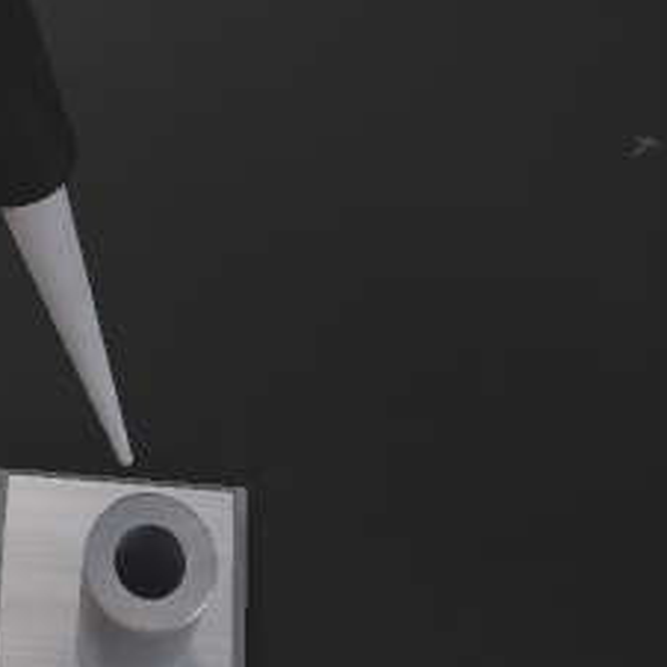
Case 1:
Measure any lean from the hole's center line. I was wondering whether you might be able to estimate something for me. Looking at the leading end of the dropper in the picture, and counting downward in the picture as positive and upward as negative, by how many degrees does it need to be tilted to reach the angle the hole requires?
-21°
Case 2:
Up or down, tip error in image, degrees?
Down 21°
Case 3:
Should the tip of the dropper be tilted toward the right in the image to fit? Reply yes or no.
no
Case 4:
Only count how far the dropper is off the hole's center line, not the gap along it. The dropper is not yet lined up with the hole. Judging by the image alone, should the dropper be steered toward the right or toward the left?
Toward the right
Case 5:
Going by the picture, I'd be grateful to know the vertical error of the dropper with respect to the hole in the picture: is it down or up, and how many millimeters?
Up, 11.9 mm
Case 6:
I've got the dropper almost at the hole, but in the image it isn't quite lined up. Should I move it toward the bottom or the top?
bottom
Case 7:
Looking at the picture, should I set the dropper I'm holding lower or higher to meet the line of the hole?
lower
